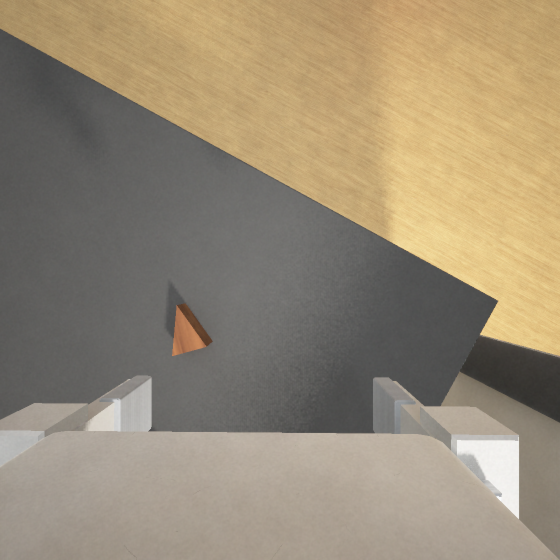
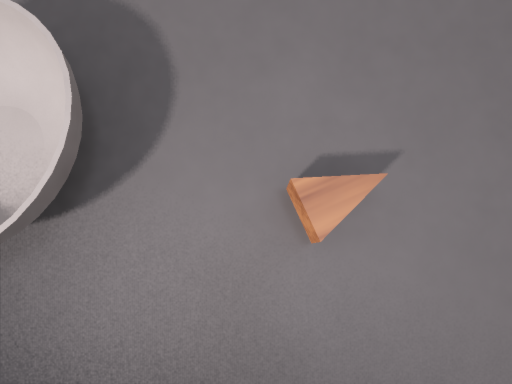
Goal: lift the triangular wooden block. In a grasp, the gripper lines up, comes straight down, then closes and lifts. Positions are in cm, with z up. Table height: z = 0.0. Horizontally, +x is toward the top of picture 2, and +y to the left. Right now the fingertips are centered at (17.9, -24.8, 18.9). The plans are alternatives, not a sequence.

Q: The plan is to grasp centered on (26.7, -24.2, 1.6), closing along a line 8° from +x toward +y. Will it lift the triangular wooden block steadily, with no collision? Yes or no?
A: Yes

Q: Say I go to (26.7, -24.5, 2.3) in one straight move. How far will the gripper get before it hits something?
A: All the way
